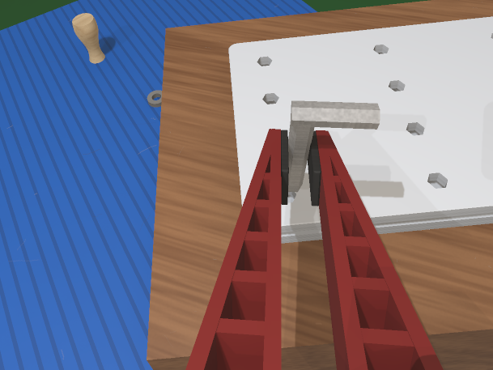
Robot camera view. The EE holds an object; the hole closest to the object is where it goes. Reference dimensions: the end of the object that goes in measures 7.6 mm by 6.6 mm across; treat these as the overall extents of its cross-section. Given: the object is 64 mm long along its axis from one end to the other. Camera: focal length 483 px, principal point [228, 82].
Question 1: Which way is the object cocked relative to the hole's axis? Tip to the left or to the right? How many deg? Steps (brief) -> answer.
Tip at [292, 184]
50 mm back along its center line: [301, 129]
If it were straight, that would be at [293, 99]
The difference has a component of 7.9 px to the right
At about 3.15 px/mm, that's 7.9 / 3.15 = 2.5 mm
Its rear end leans asin(2.5 / 50) = 3° that way, so its tip points to the left
Answer: 3° left

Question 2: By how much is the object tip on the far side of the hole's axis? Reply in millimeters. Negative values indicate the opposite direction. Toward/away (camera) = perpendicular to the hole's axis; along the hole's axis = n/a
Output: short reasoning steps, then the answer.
Tip at [292, 184], hole at [286, 195]
Gap along the axis ≈ 9.3 mm
Pushed straight in, it lands at [292, 196]
Its miss has a component of 1.4 px nearer to the camera
Scale that way ≈ 2.1 px/mm
Offset = 1.4 / 2.1 = 0.7 mm
Answer: -0.7

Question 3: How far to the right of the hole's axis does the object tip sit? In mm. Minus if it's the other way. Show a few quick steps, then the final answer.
Tip at [292, 184], hole at [286, 195]
Gap along the axis ≈ 9.3 mm
Pushed straight in, it lands at [292, 196]
Its miss has a component of 6.2 px to the right
Scale that way ≈ 2.43 px/mm
Offset = 6.2 / 2.43 = 2.6 mm
Answer: +2.6

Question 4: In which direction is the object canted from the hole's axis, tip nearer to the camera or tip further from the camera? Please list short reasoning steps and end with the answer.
Tip at [292, 184]
50 mm back along its center line: [301, 129]
If it were straight, that would be at [293, 99]
The difference has a component of 26.8 px nearer to the camera
At about 2.35 px/mm, that's 26.8 / 2.35 = 11.4 mm
Its rear end leans asin(11.4 / 50) = 13° that way, so its tip points further from the camera
Answer: further

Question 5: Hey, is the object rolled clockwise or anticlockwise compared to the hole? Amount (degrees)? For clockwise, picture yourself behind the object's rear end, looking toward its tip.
8° clockwise

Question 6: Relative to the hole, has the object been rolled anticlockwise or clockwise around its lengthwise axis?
clockwise
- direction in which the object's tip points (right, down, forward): [0.06, 0.52, 0.85]
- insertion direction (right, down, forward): [0.09, 0.70, 0.70]
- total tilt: 13°
